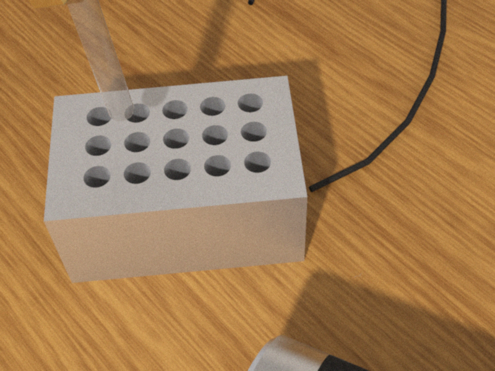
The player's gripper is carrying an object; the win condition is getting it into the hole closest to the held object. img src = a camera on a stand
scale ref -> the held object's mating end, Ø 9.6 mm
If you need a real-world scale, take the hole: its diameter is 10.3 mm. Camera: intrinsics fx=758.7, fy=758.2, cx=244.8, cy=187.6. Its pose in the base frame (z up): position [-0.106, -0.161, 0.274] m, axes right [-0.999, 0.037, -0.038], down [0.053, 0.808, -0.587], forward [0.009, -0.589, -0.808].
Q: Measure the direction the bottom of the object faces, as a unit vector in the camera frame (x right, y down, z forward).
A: [0.11, 0.59, 0.80]
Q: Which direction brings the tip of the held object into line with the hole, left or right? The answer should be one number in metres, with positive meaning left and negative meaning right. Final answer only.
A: -0.0028
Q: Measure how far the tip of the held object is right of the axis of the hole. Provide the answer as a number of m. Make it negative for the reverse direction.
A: -0.0028
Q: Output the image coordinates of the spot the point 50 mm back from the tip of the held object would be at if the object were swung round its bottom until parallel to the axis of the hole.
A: [94, 5]
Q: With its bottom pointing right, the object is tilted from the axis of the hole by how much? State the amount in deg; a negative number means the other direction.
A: 4
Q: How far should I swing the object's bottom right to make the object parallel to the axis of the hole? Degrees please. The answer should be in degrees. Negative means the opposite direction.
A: -4
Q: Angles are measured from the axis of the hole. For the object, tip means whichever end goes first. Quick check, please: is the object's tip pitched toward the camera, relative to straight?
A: Yes
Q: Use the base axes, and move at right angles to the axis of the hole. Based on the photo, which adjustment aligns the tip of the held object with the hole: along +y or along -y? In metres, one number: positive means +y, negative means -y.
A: -0.0038
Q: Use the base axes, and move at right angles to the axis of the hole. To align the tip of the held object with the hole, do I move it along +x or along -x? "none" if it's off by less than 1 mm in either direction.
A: -x
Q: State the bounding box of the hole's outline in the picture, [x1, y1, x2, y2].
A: [124, 132, 150, 152]
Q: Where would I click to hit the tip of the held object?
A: [122, 112]
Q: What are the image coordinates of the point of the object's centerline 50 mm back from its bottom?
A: [83, 5]
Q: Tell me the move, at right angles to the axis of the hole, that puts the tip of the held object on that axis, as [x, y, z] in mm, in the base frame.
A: [-2.0, -3.8, 0.0]
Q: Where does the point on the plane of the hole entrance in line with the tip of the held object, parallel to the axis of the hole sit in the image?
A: [131, 149]
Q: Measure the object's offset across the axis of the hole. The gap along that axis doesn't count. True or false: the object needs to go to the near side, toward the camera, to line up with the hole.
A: False
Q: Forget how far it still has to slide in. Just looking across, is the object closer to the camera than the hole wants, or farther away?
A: closer
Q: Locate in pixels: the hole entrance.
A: [137, 142]
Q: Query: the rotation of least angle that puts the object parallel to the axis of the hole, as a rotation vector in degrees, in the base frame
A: [-1, -4, 0]
